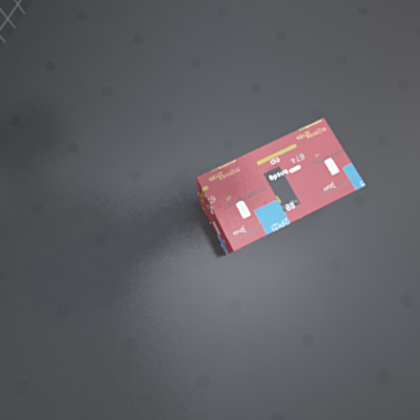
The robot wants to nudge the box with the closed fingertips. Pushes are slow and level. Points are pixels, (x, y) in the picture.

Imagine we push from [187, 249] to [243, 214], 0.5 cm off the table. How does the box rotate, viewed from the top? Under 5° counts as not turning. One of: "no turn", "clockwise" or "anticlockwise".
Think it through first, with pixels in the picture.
In the picture, it goes mostly right.
The center of mass is at [269, 193]. Projected to the push's height, it's at [262, 201].
The push's line passes through the center of mass.
Pushing right, through the center of mass, slides it with almost no turn.
Answer: no turn
